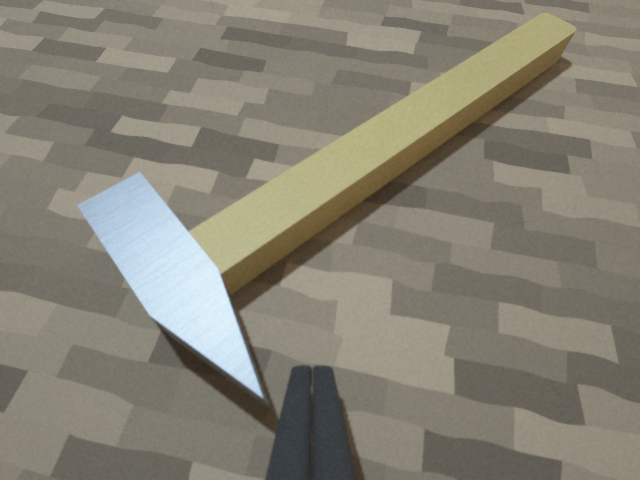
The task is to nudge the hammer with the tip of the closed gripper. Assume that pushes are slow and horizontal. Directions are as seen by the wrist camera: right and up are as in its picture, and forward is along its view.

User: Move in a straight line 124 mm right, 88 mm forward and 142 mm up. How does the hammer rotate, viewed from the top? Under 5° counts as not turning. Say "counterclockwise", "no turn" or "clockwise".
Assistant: no turn
